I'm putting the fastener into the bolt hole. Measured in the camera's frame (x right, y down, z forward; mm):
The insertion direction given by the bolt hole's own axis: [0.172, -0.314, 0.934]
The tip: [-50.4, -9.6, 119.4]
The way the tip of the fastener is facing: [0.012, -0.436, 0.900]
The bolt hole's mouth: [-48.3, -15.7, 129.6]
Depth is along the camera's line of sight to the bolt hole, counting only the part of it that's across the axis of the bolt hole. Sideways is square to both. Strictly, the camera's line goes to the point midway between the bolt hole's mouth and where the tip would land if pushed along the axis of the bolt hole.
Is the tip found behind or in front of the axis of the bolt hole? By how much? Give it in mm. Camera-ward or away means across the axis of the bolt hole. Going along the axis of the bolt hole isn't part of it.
1.0 mm behind
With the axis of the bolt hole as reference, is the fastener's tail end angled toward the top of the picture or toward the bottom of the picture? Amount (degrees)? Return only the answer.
10 degrees down
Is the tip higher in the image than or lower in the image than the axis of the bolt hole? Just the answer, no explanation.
Lower
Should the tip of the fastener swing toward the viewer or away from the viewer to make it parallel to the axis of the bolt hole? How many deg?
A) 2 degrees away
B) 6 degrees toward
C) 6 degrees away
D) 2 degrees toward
B
